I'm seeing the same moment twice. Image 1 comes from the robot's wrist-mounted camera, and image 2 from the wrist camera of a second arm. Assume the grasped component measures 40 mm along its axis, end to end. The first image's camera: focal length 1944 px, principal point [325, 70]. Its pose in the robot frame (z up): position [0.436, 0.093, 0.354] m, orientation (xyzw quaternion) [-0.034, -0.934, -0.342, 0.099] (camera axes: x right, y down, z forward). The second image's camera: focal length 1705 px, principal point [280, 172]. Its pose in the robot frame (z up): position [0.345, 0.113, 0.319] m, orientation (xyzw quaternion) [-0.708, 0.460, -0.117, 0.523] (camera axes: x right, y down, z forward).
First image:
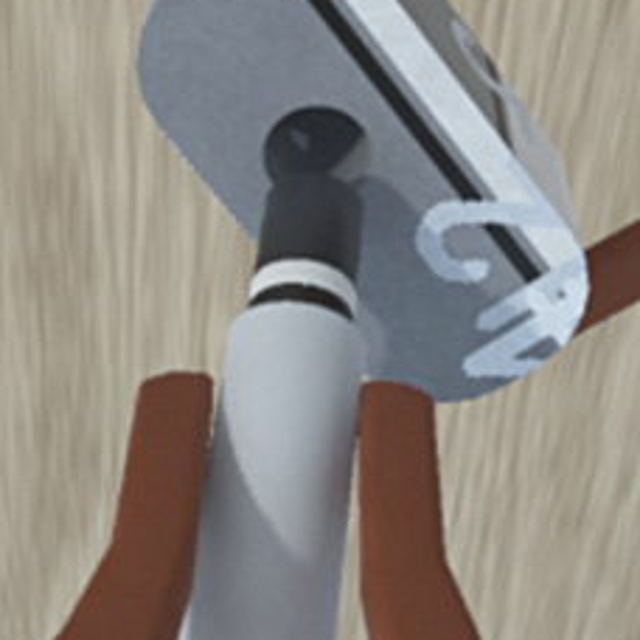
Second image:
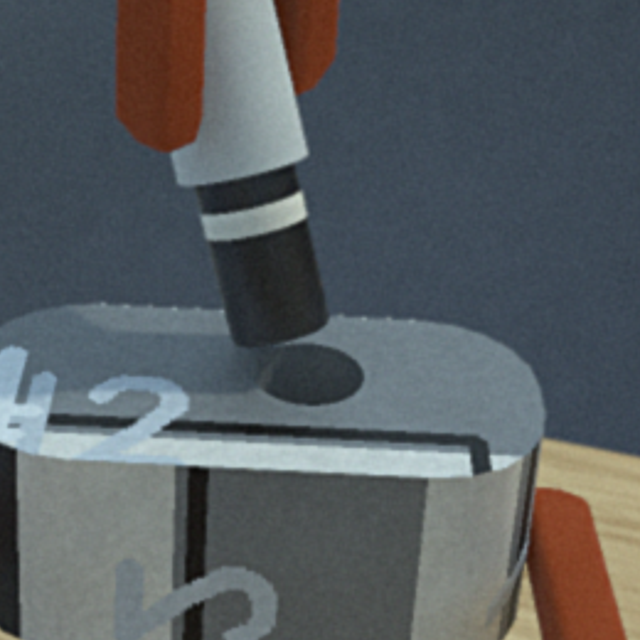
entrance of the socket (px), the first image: [317, 156]
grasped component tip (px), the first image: [315, 203]
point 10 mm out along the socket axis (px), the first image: [315, 222]
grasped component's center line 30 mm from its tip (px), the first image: [263, 596]
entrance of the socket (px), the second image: [308, 373]
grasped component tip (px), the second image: [281, 332]
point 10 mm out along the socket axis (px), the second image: [316, 248]
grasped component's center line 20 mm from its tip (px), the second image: [215, 53]
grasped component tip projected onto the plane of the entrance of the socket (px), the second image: [279, 359]
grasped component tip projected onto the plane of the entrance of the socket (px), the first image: [315, 189]
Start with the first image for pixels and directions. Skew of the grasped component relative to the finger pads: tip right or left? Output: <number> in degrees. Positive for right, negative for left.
4.1
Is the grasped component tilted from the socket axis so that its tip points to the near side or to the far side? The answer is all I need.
near side
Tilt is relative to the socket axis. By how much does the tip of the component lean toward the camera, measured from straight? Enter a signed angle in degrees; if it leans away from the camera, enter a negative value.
24.2°
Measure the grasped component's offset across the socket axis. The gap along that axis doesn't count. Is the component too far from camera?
Yes
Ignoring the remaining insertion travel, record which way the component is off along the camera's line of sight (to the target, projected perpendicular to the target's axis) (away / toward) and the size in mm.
Away, 3 mm
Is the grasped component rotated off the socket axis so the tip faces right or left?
right
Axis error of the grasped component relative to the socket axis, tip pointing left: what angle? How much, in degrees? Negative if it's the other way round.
-4.6
